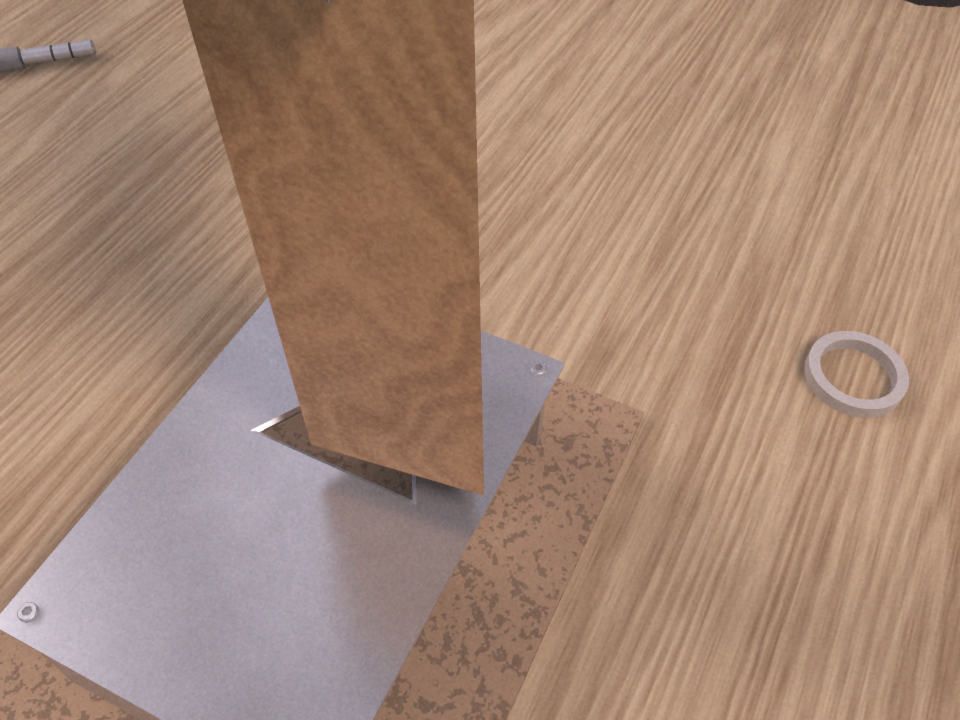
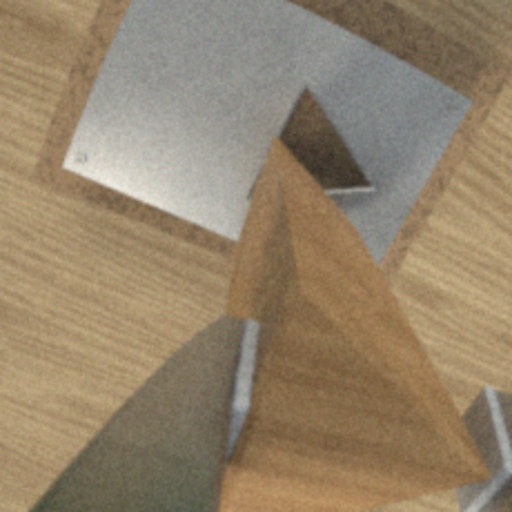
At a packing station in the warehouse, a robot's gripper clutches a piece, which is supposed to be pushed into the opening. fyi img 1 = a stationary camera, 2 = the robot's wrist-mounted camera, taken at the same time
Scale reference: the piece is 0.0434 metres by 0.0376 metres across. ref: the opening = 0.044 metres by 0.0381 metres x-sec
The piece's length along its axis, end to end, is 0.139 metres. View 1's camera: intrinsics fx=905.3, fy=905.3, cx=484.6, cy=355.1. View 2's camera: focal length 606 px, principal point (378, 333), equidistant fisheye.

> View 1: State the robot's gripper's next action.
Twist the piece 7 degrees clockwise, as seen from its back end. Move the piece 13.5 mm left and 9.9 mm to the far side. Then guide it straight in.
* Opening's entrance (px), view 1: (360, 424)
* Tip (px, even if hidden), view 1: (416, 430)
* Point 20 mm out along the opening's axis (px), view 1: (352, 378)
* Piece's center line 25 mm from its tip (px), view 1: (408, 365)
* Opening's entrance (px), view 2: (309, 157)
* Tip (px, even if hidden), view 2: (287, 205)
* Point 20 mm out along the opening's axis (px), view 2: (313, 168)
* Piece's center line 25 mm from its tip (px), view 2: (291, 223)
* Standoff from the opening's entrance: 9.7 mm
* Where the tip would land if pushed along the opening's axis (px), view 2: (287, 198)
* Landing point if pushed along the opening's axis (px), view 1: (417, 451)
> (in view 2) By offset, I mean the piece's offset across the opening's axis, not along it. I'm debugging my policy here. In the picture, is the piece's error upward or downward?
Downward
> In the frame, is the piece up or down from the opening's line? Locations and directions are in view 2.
It's down from the line in the frame.
